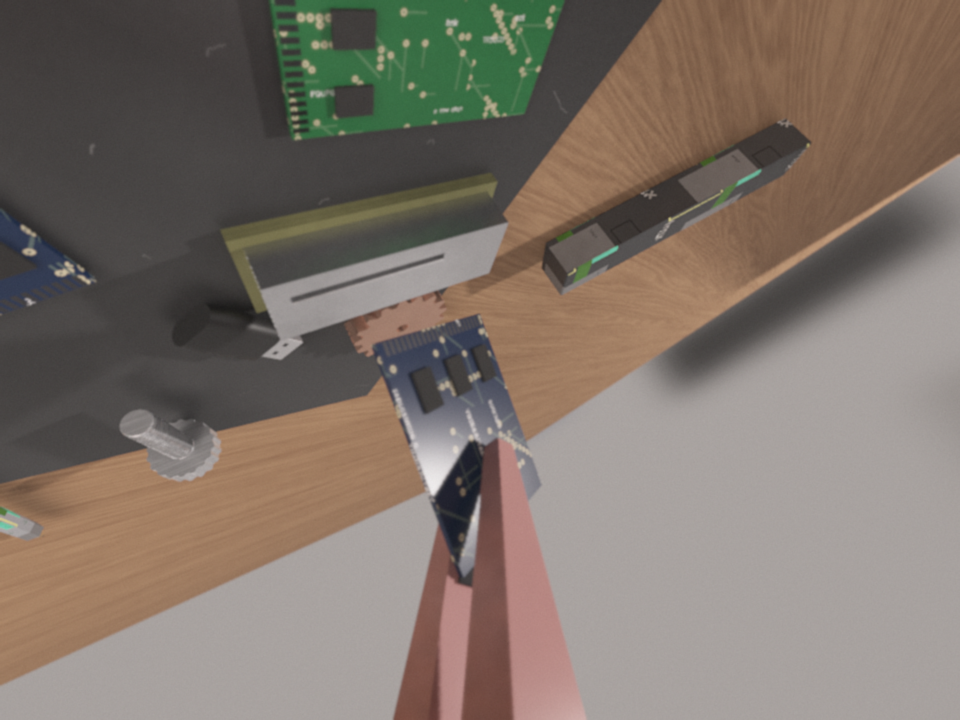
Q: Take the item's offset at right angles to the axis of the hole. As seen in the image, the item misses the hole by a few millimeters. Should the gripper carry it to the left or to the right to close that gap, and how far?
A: To the left, 8 mm

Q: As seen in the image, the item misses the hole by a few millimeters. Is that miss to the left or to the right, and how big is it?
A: To the right, 8 mm

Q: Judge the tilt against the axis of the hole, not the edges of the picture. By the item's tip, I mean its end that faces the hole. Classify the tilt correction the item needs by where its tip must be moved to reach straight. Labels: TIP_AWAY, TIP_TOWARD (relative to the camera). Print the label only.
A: TIP_AWAY

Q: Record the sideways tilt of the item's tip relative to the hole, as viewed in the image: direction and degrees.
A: Right, 8.6°

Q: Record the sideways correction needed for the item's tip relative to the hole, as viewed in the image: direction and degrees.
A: Left, 8.6°

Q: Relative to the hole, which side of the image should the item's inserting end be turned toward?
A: Left
